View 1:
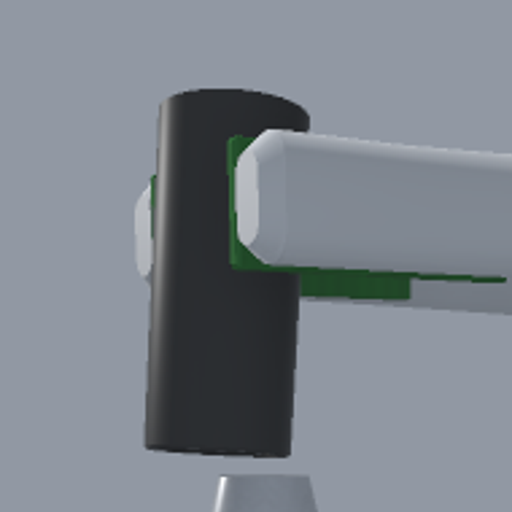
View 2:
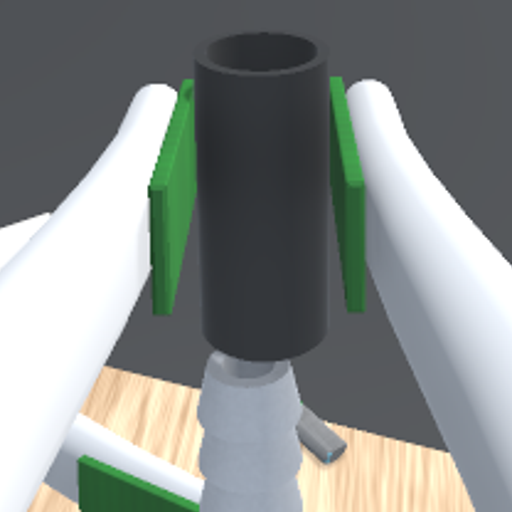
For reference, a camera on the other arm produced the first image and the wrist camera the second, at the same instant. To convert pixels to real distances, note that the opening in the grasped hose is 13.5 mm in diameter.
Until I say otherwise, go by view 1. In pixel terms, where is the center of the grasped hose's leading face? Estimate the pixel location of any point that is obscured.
[217, 453]
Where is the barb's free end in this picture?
[263, 476]
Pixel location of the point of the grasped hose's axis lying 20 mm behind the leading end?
[226, 269]
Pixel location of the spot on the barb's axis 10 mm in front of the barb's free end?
[262, 385]
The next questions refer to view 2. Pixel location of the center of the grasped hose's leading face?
[265, 323]
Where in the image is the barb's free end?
[248, 363]
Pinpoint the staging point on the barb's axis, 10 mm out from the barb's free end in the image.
[246, 287]
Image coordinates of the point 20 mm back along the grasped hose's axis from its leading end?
[263, 178]
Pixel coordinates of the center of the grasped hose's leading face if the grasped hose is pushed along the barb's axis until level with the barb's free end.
[265, 342]
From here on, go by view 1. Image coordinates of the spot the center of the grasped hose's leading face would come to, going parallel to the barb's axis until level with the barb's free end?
[217, 476]
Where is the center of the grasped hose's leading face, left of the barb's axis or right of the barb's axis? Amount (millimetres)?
5.1 mm left
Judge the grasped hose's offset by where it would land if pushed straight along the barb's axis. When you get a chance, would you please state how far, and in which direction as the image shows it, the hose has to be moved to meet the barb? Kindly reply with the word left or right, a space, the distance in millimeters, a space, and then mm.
right 5.1 mm
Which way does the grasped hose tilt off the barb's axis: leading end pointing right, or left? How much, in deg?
4 degrees left
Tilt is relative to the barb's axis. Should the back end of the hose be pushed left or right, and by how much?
Left, 4°
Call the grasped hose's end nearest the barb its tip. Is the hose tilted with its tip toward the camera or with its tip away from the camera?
It's tilted 2° with its tip toward the camera.
